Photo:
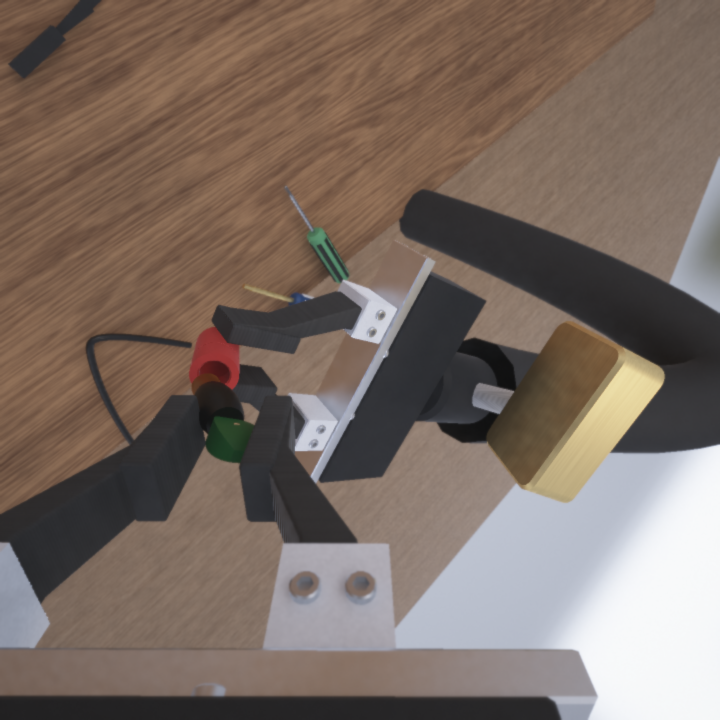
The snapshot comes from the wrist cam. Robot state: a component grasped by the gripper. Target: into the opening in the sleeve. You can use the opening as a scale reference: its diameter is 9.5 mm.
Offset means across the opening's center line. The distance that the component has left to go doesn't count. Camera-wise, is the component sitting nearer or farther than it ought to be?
farther
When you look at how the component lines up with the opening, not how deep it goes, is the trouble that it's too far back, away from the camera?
Yes
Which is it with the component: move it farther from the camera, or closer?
Move it closer to the camera, 2 mm.
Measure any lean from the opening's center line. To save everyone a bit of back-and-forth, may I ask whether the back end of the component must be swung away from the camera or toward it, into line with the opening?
Away
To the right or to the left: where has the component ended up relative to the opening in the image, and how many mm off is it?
To the left, 2 mm
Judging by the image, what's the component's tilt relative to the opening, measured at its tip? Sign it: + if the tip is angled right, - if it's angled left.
-15°
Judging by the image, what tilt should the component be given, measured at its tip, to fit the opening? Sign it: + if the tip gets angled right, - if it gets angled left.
15°
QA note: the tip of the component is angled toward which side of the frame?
Left
